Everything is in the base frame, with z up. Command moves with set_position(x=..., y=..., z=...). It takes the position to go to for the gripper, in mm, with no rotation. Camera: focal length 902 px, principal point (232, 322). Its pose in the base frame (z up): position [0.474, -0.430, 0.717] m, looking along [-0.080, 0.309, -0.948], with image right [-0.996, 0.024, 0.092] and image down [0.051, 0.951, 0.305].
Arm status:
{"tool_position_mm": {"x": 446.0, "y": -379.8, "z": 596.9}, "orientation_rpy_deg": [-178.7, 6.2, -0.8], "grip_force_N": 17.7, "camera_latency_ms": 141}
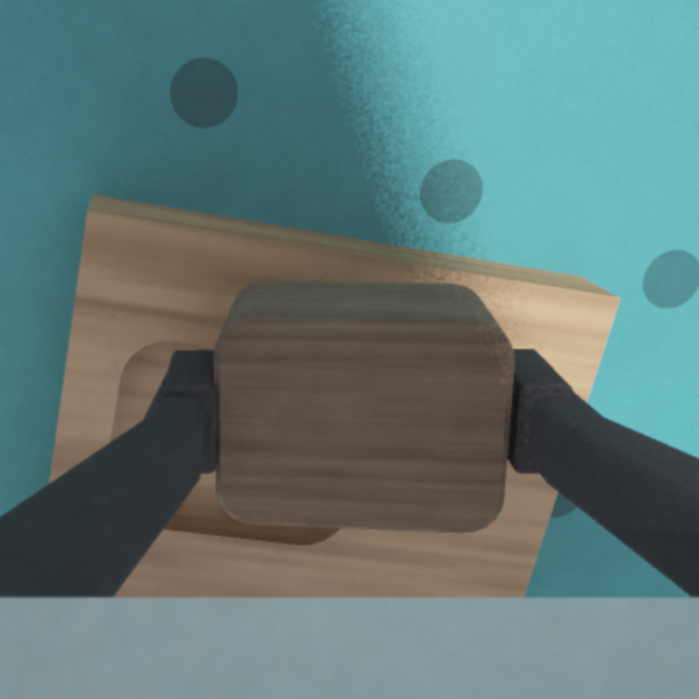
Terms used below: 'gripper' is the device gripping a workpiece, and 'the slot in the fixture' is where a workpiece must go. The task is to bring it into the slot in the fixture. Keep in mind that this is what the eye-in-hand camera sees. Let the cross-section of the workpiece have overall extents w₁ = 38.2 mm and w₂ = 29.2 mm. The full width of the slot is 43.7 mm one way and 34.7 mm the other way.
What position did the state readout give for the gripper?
{"x": 446.0, "y": -379.8, "z": 596.9}

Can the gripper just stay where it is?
set_position(x=446.0, y=-379.8, z=596.9)

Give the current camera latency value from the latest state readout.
141 ms

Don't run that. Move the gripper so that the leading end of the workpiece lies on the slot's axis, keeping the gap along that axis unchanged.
set_position(x=463.3, y=-362.8, z=596.9)
